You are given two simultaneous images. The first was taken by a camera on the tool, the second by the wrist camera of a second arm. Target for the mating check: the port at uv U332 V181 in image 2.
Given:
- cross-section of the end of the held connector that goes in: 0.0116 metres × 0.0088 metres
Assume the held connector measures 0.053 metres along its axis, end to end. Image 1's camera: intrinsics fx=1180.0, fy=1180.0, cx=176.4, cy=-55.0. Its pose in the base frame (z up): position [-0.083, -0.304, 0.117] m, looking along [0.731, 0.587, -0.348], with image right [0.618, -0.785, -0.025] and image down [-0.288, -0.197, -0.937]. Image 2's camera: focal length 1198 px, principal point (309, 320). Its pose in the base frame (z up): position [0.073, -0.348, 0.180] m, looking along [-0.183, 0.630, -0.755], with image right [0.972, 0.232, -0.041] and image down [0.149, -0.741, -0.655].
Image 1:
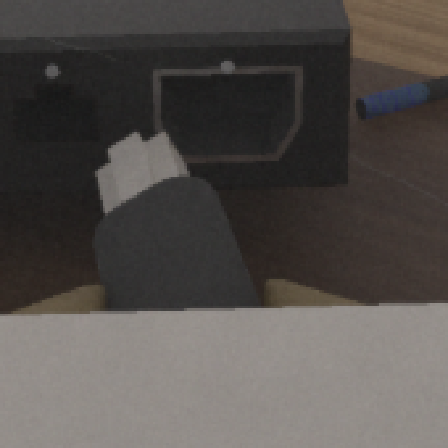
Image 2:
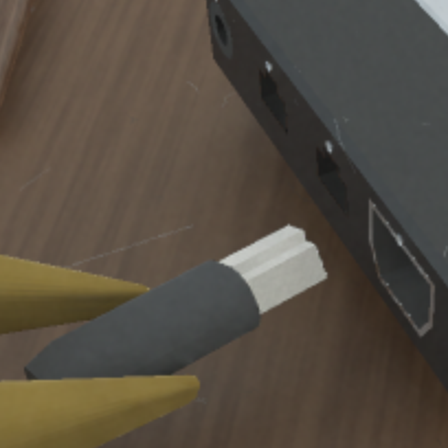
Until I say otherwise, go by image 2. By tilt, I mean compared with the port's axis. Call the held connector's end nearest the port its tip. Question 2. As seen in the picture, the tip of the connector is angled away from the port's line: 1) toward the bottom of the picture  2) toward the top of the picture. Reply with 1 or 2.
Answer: 2
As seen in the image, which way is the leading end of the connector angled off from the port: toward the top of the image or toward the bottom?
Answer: top
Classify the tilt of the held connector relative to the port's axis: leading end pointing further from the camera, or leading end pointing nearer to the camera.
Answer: Further
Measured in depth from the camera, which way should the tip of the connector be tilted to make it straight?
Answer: Toward the camera
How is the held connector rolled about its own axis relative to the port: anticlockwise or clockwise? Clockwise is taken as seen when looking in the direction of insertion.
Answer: Anticlockwise
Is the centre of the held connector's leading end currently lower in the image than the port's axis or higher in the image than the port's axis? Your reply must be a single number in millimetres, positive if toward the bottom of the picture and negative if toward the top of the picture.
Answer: 10.9
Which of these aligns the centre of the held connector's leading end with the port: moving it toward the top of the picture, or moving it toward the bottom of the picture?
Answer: Up
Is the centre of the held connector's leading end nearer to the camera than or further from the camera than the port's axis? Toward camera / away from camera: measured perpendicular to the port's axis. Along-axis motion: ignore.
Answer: Nearer
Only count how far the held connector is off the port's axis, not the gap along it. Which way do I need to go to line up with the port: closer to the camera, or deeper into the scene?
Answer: Deeper into the scene.
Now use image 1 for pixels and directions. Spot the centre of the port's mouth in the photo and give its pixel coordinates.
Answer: (55, 119)
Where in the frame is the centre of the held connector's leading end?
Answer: (140, 166)
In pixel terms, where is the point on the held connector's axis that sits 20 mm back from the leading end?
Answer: (163, 244)
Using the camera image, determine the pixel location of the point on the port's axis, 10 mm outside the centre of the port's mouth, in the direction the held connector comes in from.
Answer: (50, 152)
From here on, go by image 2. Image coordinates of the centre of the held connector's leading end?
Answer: (305, 254)
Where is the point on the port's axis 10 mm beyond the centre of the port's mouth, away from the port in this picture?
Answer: (283, 198)
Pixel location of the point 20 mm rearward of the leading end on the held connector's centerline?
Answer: (210, 305)
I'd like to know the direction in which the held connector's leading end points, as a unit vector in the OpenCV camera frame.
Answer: [0.82, -0.46, 0.35]
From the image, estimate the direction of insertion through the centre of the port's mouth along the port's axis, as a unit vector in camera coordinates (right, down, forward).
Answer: [0.90, -0.35, 0.25]
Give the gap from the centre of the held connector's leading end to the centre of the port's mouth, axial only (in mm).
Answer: 11.8
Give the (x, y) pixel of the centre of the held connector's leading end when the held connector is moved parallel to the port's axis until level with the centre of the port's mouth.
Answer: (364, 232)
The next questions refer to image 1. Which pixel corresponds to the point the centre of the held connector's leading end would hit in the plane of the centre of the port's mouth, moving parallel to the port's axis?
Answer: (141, 127)
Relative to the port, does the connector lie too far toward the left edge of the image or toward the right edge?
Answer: It lies too far toward the right edge.
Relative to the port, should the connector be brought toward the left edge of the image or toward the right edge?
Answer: It should be brought toward the left edge.
